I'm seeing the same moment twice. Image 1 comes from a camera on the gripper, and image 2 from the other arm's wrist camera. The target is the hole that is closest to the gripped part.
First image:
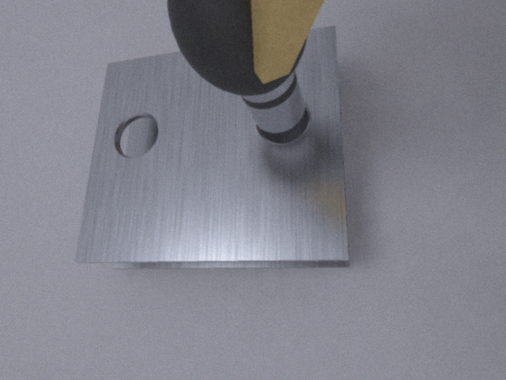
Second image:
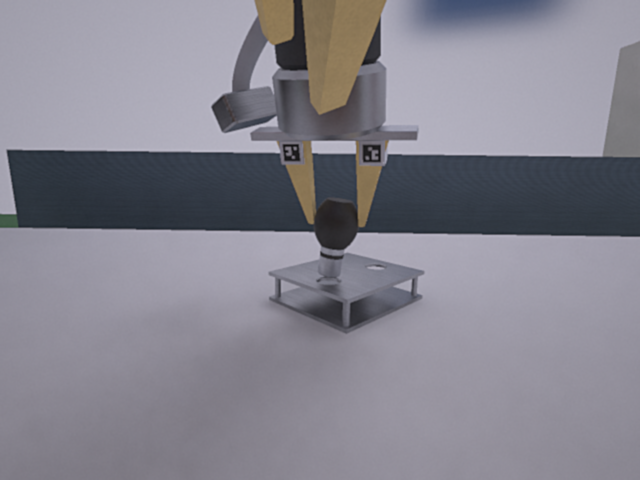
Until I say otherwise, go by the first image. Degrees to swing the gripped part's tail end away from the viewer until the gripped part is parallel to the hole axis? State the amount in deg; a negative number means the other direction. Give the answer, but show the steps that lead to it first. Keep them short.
Leading end at [279, 111]
30 mm back along its center line: [252, 48]
If it were straight, that would be at [258, 57]
The difference has a component of 11.1 px away from the viewer
At about 2.9 px/mm, that's 11.1 / 2.9 = 3.8 mm
Its tail end leans asin(3.8 / 30) = 7° that way, so its leading end points toward the viewer
=> -7
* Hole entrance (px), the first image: [282, 119]
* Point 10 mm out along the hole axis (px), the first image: [277, 104]
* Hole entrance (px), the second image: [328, 280]
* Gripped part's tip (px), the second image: [328, 273]
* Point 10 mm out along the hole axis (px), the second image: [328, 268]
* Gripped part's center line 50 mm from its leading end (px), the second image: [338, 210]
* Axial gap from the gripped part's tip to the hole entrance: 5.7 mm
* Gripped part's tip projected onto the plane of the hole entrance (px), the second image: [328, 280]
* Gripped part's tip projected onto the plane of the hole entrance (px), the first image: [282, 119]
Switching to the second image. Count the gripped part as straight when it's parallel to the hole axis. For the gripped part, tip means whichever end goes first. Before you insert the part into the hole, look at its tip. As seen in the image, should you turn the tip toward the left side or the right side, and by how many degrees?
The right side, 7 degrees
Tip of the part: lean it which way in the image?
Right
